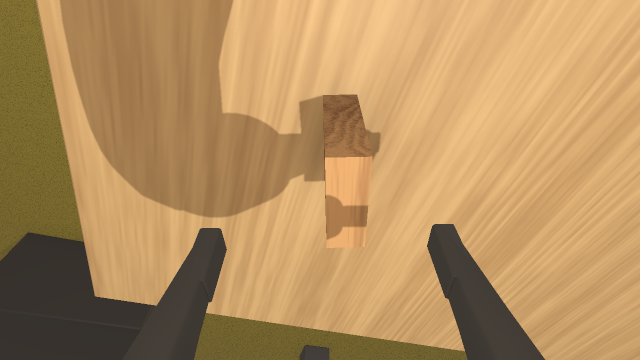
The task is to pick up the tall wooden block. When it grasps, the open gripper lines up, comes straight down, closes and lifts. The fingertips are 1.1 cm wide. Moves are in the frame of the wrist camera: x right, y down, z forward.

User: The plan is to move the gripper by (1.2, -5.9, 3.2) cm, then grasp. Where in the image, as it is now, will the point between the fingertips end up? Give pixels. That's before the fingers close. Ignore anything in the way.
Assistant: (348, 109)

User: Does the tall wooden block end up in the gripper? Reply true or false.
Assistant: true
